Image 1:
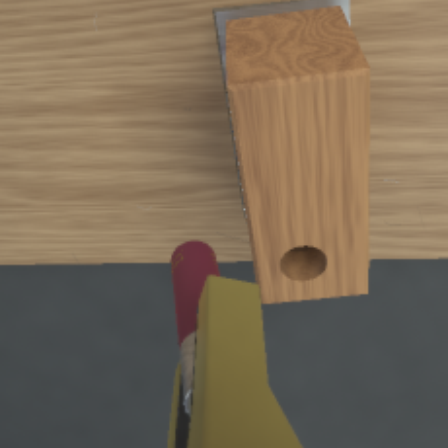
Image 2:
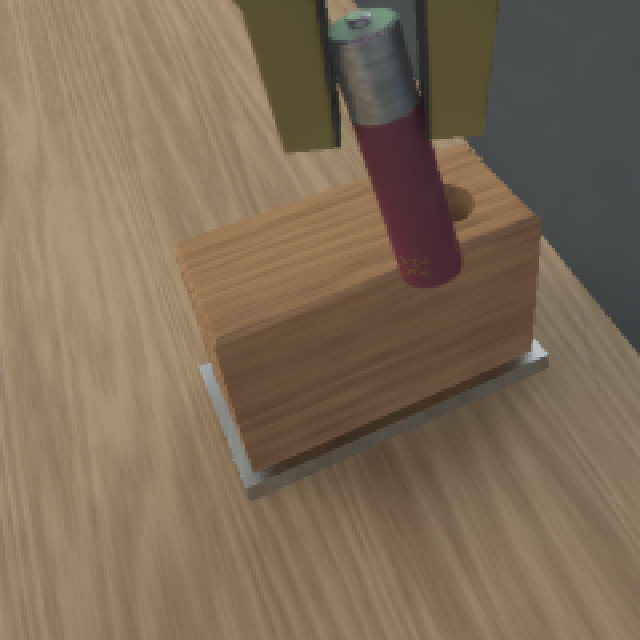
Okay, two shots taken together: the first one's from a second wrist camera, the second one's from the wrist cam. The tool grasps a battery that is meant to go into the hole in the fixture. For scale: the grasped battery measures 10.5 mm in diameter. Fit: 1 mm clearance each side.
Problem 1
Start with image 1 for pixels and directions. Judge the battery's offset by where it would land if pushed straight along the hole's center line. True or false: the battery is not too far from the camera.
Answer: True
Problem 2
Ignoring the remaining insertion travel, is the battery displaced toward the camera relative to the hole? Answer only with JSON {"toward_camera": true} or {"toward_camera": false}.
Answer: {"toward_camera": true}
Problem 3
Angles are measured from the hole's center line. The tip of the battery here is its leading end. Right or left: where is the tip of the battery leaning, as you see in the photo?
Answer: left
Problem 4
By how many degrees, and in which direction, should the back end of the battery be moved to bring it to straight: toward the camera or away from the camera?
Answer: 8°, away from the camera
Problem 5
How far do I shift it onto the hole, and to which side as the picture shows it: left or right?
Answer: 27.2 mm to the right
